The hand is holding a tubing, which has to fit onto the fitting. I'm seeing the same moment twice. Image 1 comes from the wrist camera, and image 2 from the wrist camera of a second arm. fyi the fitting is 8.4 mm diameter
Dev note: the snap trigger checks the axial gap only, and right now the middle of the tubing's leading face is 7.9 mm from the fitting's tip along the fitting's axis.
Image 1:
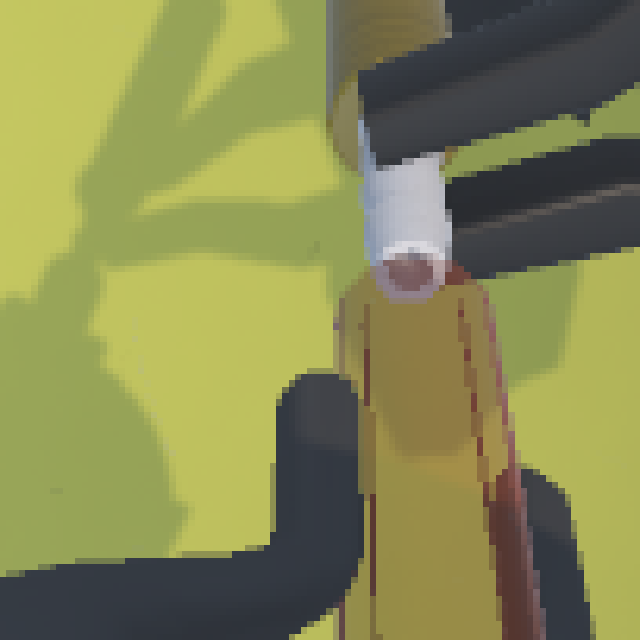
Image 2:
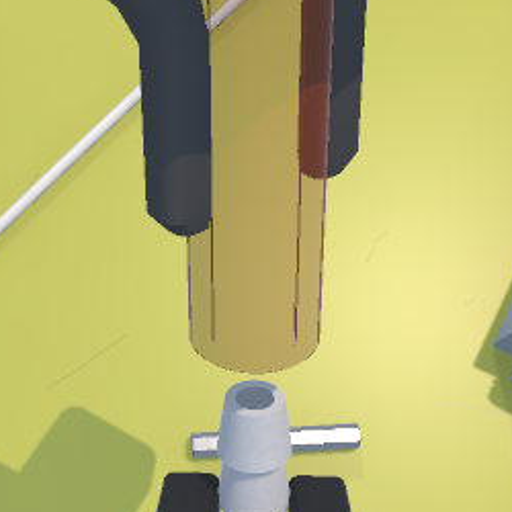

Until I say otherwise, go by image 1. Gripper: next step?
It's lined up and straight, so push it straight on.
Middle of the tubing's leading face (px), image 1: (413, 322)
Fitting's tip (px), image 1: (410, 271)
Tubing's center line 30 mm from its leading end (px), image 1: (434, 563)
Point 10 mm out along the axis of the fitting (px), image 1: (415, 334)
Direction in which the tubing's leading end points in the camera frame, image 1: [0.07, -0.41, 0.91]
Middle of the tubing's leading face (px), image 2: (254, 336)
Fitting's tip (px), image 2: (254, 398)
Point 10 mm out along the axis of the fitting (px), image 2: (255, 320)
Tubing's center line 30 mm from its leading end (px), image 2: (256, 64)
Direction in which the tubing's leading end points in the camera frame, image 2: [0.04, 0.87, 0.50]
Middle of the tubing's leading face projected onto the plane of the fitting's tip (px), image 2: (253, 397)
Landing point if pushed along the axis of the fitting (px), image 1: (409, 273)
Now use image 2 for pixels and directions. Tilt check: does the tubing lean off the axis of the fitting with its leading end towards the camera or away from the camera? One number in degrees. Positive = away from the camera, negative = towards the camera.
0
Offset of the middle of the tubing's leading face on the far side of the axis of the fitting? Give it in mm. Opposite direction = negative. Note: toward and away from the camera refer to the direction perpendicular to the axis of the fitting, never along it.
0
